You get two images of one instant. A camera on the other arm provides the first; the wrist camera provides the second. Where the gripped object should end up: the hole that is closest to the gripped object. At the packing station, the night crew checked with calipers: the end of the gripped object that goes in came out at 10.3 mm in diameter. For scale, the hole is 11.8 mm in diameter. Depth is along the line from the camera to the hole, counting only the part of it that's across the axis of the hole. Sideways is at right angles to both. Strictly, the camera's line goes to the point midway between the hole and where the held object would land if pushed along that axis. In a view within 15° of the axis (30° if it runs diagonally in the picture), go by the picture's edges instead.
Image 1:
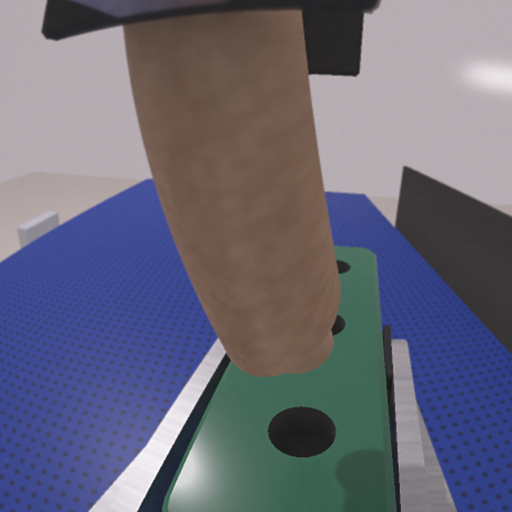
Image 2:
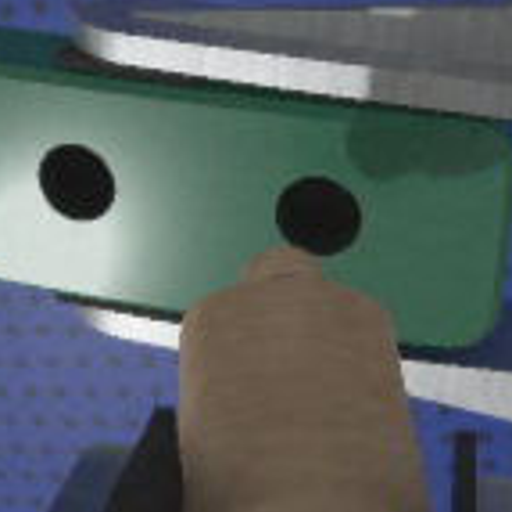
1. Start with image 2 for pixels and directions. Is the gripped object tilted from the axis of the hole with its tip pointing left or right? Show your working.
Tip at (282, 279)
30 mm back along its center line: (300, 465)
If it were straight, that would be at (227, 427)
The difference has a component of 81.9 px right
At about 10.71 px/mm, that's 81.9 / 10.71 = 7.6 mm
Its tail end leans asin(7.6 / 30) = 15° that way, so its tip points left
Answer: Left
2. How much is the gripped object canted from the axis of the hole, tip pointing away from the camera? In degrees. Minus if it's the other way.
-4
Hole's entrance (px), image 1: (301, 430)
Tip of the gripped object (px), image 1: (298, 346)
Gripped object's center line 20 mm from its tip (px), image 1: (261, 228)
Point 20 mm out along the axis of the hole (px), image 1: (293, 346)
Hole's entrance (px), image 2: (318, 217)
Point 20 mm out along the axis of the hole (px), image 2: (293, 288)
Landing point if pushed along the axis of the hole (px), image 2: (307, 213)
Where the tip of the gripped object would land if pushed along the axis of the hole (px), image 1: (305, 424)
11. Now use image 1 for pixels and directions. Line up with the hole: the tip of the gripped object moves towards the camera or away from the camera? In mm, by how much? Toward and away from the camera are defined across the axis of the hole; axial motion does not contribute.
1.3 mm towards
